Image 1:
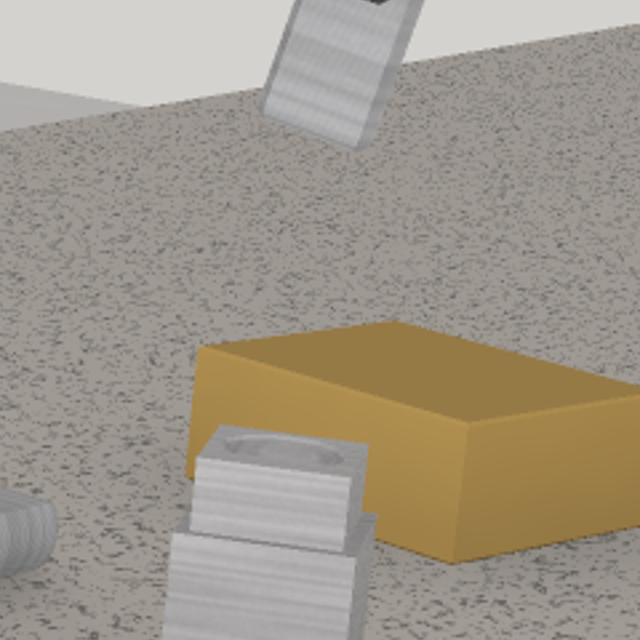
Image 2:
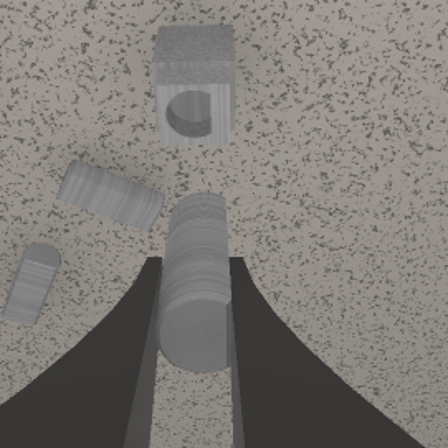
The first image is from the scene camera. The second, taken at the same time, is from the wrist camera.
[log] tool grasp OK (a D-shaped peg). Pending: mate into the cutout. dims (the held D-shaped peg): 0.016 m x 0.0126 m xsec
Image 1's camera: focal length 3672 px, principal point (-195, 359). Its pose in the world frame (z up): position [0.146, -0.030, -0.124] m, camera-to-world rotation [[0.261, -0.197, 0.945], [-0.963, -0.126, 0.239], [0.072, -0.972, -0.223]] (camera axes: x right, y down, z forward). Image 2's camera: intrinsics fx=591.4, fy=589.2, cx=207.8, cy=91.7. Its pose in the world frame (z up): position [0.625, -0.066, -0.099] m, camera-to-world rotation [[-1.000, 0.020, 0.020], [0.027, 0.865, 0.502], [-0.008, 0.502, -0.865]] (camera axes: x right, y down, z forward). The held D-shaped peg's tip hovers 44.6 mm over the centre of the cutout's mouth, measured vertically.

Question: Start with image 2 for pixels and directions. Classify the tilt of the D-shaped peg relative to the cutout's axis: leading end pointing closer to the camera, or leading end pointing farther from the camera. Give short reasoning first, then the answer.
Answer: If it were straight, the D-shaped peg would be seen about 43° from end-on
It's seen about 29° from end-on
Its back end leans 43 - 29 = 14° closer to the camera, so its leading end points farther from the camera
So: Farther

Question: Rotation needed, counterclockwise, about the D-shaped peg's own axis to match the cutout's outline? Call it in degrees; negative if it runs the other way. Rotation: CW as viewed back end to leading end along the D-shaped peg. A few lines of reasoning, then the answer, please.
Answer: Across its leading end, its midline runs from (180, 222) to (229, 222)
Matched to the cutout, that would run from (180, 223) to (229, 222)
So it's rolled about 2° clockwise
So: 2

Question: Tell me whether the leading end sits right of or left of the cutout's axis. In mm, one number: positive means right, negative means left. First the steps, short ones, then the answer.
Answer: Leading end at (204, 222), cutout at (194, 115)
Gap along the axis ≈ 44.6 mm
Pushed straight in, it lands at (206, 116)
Its miss has a component of 12.6 px right
Scale that way ≈ 3.46 px/mm
Offset = 12.6 / 3.46 = 3.6 mm
So: 3.6
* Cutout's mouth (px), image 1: (284, 450)
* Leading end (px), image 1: (312, 131)
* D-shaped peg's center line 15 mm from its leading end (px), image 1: (350, 25)
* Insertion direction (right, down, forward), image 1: [-0.07, 0.97, 0.22]
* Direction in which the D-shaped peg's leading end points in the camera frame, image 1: [-0.30, 0.91, 0.29]
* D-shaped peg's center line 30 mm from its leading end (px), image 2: (203, 306)
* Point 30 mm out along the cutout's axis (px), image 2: (190, 181)
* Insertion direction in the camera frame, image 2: [0.01, -0.50, 0.86]
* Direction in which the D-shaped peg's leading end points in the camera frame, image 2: [0.00, -0.28, 0.96]
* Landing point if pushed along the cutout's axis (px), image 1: (278, 456)

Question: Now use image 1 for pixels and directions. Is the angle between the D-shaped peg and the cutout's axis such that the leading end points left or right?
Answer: Left

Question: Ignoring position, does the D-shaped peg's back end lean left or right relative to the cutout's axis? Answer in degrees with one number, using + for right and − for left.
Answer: 14
